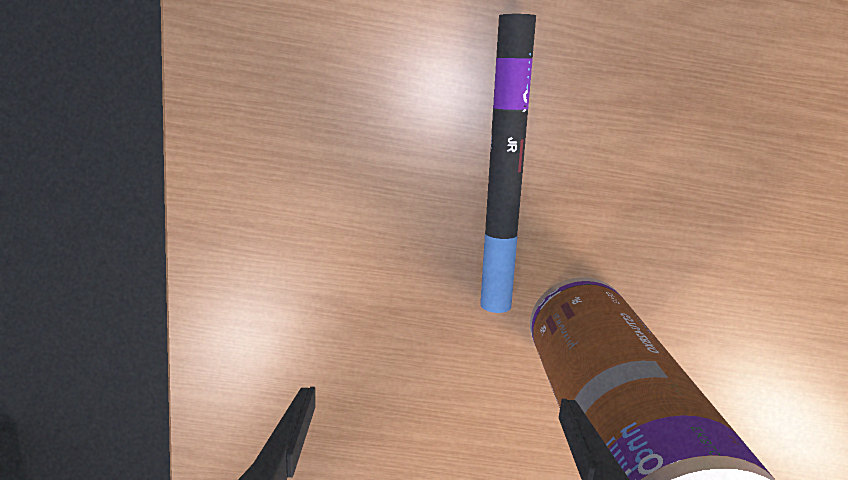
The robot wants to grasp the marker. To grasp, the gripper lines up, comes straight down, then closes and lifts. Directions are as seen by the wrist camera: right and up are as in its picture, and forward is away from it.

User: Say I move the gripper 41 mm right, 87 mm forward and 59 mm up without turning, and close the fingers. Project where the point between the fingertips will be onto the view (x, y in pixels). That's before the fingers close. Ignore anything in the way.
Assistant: [514, 231]

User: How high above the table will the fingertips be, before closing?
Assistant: 4 mm

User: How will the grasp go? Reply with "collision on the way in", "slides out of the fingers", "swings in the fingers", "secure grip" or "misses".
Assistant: secure grip

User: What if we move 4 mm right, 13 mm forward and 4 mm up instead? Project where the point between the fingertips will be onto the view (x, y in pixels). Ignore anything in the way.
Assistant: [447, 379]

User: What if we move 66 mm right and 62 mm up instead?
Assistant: [636, 216]

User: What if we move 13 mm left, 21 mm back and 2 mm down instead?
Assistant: [397, 430]

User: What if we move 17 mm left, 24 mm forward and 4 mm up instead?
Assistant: [392, 370]

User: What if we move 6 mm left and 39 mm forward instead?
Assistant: [421, 371]

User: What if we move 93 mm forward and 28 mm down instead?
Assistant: [433, 398]

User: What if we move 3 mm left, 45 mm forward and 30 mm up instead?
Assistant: [427, 297]

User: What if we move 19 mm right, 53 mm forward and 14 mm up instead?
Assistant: [478, 331]
